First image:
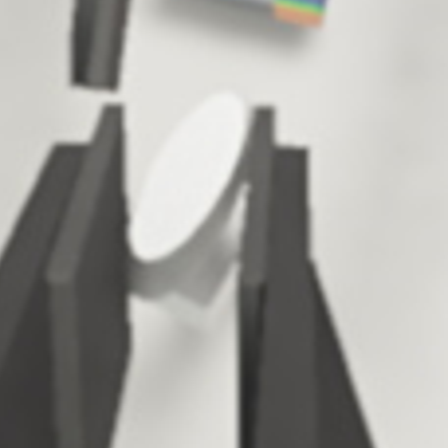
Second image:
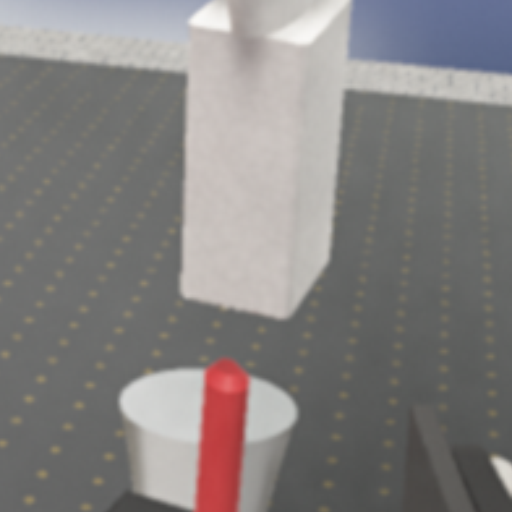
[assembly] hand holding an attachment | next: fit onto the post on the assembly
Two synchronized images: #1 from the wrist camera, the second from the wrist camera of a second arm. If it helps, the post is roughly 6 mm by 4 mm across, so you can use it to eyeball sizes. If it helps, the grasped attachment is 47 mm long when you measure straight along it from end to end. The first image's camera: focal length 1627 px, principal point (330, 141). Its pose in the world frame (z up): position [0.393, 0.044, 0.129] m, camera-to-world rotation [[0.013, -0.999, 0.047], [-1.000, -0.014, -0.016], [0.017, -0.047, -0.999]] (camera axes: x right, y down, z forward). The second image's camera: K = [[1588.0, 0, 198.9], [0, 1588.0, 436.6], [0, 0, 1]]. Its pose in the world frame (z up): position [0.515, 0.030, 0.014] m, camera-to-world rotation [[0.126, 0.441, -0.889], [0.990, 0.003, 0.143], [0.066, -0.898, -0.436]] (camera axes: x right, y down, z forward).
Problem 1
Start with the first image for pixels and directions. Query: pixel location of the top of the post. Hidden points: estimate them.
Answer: (218, 253)
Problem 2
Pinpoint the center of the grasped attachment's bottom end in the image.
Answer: (194, 260)
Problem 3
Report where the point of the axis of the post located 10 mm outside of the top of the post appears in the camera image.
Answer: (213, 255)
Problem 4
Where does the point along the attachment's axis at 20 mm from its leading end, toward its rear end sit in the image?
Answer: (192, 230)
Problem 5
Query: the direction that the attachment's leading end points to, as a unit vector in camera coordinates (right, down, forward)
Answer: [-0.07, 0.20, 0.98]
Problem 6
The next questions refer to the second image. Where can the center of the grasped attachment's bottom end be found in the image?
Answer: (256, 278)
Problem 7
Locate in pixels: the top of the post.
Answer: (227, 367)
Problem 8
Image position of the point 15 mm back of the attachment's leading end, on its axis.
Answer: (266, 115)
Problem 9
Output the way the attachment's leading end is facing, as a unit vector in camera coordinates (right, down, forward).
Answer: [-0.03, 0.82, 0.58]
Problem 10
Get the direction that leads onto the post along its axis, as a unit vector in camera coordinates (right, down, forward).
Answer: [-0.07, 0.90, 0.44]
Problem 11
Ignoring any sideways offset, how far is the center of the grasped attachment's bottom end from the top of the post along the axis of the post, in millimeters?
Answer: 8.0 mm
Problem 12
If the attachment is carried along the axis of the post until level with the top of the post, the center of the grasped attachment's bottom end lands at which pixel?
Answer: (248, 365)
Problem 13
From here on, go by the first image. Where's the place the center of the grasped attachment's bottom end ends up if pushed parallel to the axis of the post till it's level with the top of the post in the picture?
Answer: (199, 258)
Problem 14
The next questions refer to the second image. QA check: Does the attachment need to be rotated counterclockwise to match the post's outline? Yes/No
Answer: Yes
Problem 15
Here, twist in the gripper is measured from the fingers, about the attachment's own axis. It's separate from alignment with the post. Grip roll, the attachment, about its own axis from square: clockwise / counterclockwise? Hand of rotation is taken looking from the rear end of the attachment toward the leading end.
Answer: clockwise
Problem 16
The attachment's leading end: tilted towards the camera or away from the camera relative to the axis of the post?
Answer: away
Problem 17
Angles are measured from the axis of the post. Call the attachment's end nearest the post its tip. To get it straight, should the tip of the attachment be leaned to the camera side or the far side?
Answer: Lean it 9° to the camera side.
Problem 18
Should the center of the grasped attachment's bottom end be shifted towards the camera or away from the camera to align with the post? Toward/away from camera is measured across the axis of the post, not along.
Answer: towards
